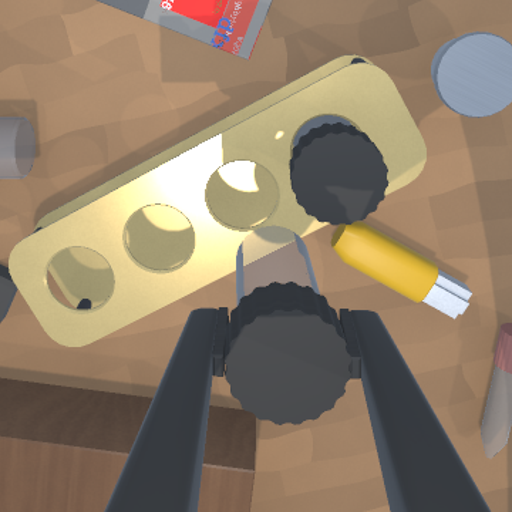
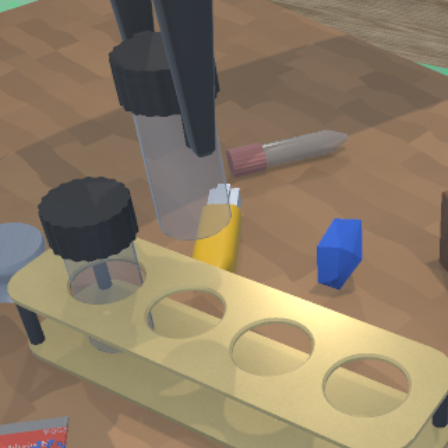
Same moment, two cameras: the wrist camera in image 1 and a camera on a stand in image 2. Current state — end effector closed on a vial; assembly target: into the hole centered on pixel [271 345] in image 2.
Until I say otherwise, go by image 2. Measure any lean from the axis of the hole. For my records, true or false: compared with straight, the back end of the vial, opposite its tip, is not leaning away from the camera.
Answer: False
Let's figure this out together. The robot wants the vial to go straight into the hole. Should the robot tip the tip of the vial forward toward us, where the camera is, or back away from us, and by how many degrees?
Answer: Back away from us, 3 degrees.
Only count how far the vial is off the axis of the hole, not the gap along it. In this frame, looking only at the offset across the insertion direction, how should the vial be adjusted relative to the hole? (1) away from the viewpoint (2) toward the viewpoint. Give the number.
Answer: 2
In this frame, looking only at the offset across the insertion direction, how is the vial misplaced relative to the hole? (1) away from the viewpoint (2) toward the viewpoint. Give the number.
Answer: 1
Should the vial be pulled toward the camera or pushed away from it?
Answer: pulled
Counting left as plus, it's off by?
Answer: 16 mm
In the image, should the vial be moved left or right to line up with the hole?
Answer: Right
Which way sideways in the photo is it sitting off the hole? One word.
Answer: left
